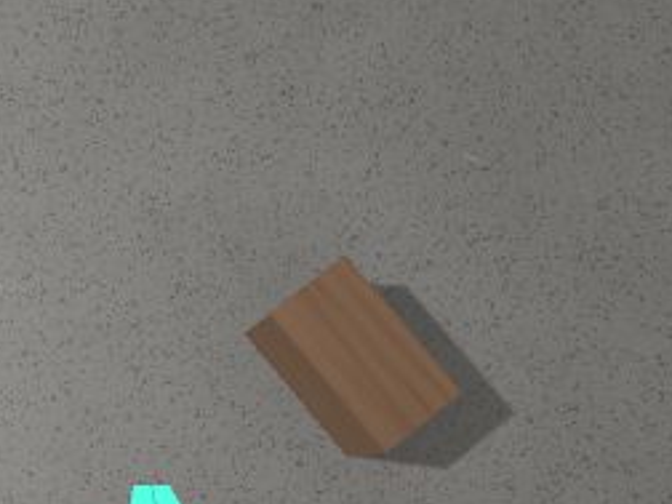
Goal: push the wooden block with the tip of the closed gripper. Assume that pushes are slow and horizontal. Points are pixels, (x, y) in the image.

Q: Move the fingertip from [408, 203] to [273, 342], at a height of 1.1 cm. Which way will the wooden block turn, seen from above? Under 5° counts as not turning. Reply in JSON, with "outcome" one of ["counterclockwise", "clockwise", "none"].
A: {"outcome": "counterclockwise"}
